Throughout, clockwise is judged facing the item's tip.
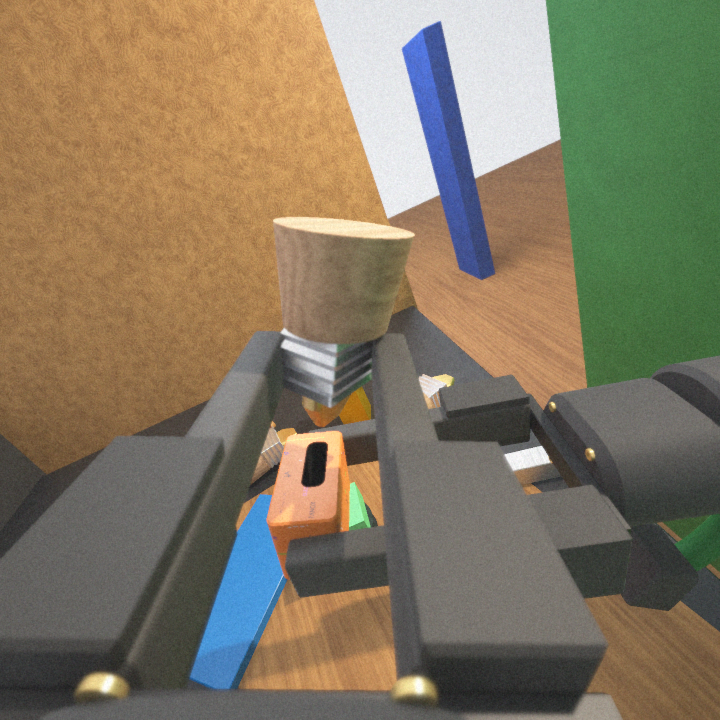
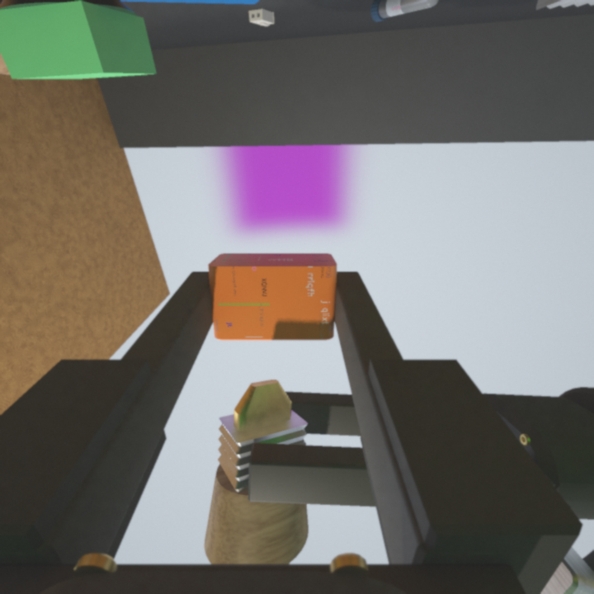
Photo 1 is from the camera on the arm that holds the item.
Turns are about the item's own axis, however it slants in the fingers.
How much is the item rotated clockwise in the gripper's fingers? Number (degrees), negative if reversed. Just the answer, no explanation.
-31
